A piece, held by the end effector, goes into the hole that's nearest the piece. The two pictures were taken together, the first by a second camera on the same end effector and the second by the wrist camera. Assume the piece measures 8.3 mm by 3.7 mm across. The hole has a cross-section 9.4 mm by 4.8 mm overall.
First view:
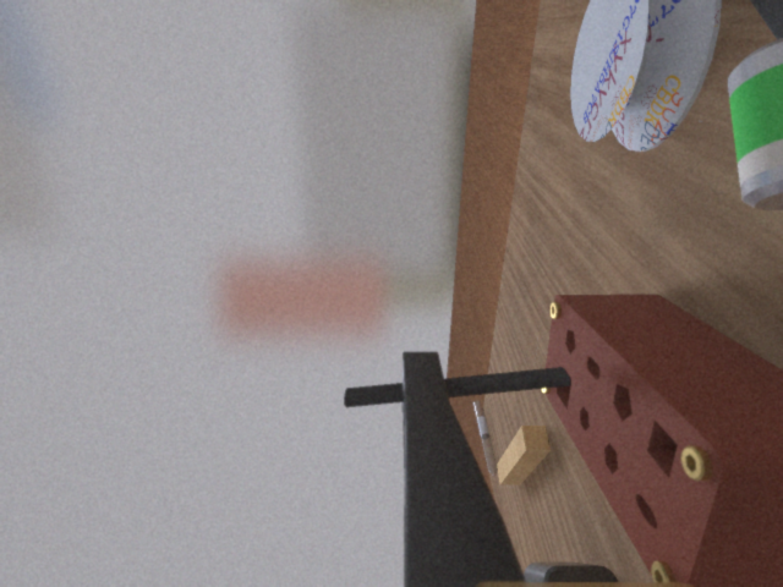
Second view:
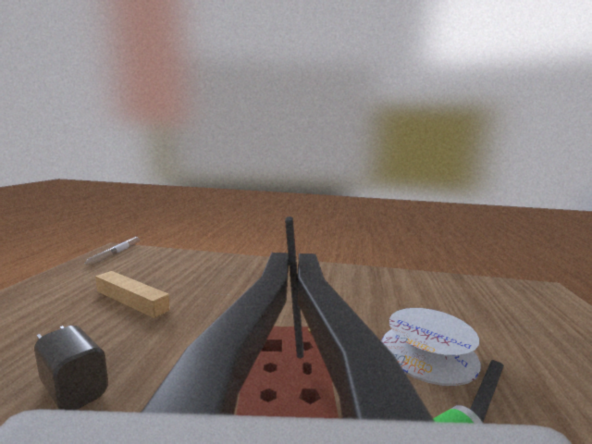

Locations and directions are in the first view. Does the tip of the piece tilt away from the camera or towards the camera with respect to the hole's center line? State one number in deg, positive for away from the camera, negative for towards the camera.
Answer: -3.1
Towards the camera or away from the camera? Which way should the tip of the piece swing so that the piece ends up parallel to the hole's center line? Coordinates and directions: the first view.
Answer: away
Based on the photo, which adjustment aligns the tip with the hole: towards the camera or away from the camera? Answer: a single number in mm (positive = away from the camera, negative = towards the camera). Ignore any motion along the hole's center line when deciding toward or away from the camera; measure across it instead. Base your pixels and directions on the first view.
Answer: -3.2
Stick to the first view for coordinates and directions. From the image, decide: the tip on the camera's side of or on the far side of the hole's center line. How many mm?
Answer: 3.2 mm to the far side
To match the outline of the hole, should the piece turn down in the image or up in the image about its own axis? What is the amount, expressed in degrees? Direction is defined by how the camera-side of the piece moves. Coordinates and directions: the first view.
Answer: 1.8 degrees up
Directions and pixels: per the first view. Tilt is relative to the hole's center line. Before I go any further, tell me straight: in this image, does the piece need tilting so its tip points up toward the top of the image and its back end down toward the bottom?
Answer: No
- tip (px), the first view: (567, 376)
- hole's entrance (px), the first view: (593, 367)
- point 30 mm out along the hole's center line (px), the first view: (497, 368)
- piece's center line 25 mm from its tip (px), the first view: (489, 383)
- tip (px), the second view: (300, 354)
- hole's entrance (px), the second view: (307, 368)
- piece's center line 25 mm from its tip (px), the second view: (296, 310)
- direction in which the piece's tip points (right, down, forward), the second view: [0.08, 0.97, 0.25]
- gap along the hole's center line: 7.0 mm
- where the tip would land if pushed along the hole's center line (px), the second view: (299, 366)
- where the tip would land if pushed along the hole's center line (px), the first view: (589, 376)
